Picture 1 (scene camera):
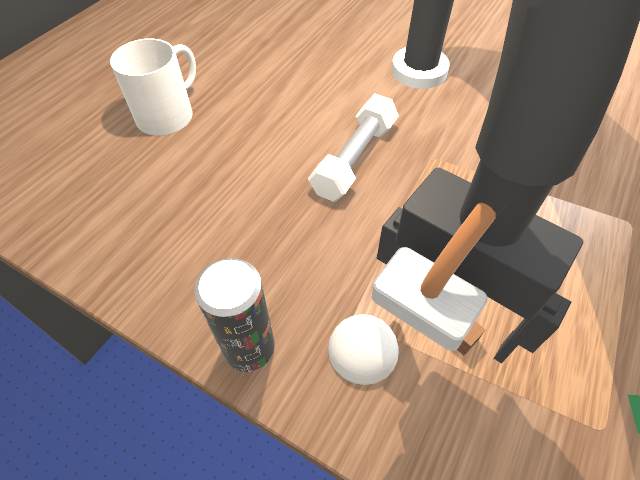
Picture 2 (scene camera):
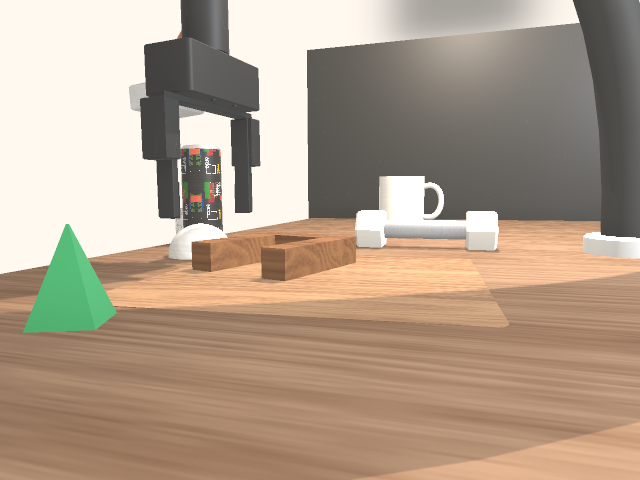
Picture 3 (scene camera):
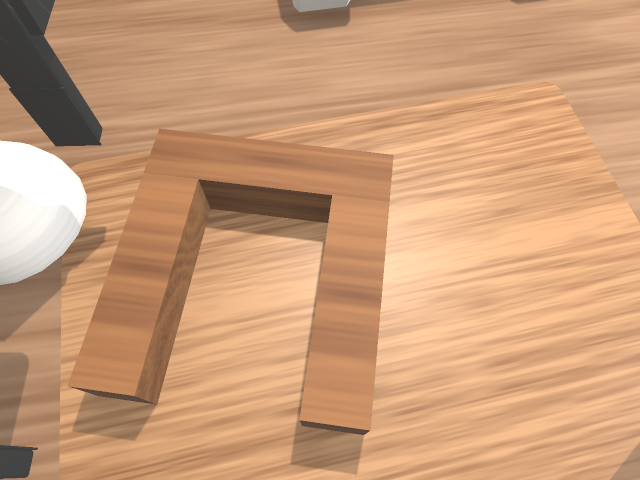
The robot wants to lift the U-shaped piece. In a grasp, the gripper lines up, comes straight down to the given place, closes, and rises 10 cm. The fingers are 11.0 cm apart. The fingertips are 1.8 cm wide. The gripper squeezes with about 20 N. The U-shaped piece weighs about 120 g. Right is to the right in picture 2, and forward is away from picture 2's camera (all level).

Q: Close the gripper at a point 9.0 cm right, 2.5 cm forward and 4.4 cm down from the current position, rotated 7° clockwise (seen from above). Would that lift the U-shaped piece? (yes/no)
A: yes
